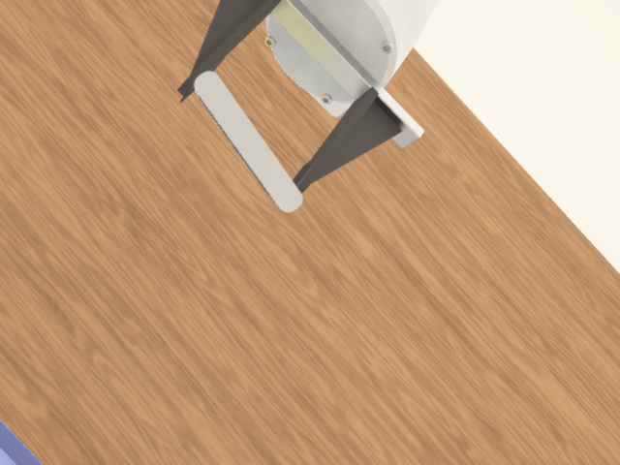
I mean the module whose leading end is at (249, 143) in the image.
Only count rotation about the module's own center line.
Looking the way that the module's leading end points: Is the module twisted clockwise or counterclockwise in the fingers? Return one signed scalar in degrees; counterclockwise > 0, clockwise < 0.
11

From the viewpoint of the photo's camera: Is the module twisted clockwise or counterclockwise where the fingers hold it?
clockwise

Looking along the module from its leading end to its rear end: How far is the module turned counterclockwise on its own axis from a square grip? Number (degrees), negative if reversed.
-11

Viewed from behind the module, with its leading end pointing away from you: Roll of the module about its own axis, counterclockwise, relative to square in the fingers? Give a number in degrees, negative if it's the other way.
11
